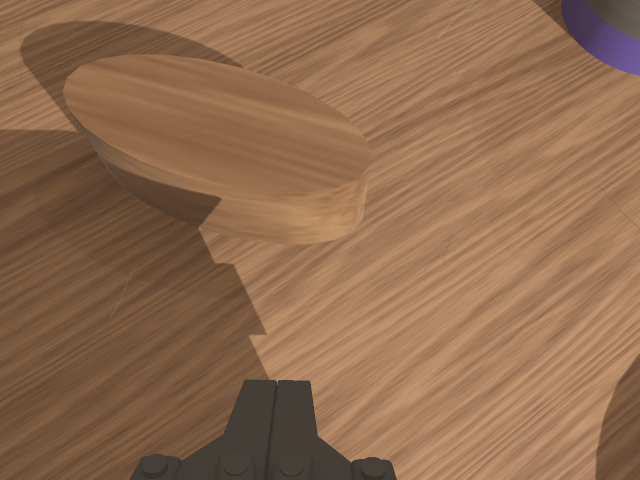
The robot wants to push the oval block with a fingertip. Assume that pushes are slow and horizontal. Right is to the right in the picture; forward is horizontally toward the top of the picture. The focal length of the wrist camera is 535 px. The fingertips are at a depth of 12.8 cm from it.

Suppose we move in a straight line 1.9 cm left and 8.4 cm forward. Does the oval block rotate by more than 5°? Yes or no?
Yes

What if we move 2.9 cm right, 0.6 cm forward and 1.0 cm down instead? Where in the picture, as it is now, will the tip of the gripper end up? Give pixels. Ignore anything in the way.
(392, 390)

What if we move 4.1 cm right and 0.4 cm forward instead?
(446, 393)

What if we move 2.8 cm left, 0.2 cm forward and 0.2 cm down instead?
(165, 403)

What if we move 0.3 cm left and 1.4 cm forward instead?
(266, 352)
